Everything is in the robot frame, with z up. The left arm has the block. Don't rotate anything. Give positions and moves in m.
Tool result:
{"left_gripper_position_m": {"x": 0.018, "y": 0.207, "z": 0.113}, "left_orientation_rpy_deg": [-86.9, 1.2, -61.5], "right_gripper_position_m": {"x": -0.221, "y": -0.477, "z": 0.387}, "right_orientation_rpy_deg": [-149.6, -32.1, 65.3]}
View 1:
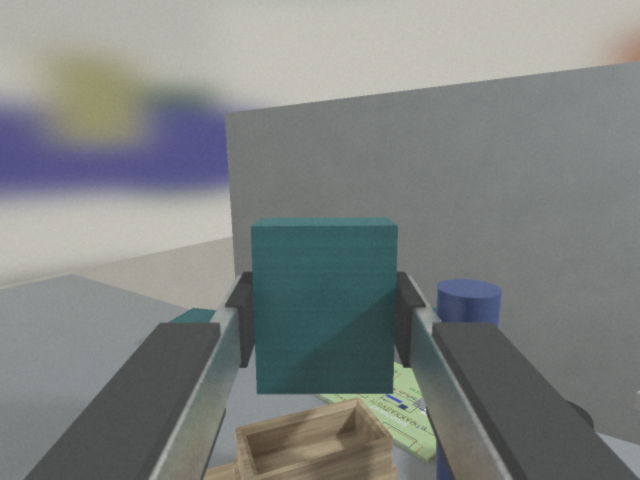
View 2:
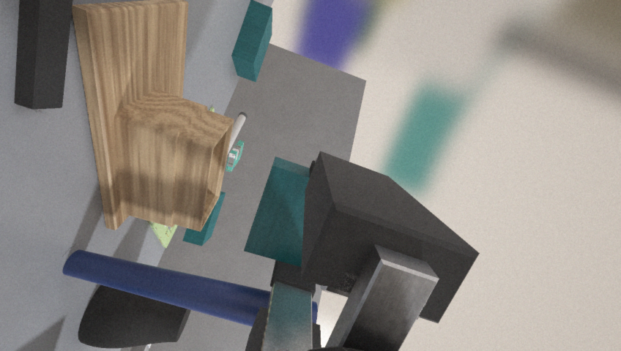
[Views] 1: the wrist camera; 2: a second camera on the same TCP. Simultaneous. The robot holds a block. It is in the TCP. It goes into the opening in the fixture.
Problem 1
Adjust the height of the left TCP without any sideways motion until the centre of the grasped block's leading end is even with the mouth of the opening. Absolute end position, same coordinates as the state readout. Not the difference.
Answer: {"x": 0.018, "y": 0.207, "z": 0.084}
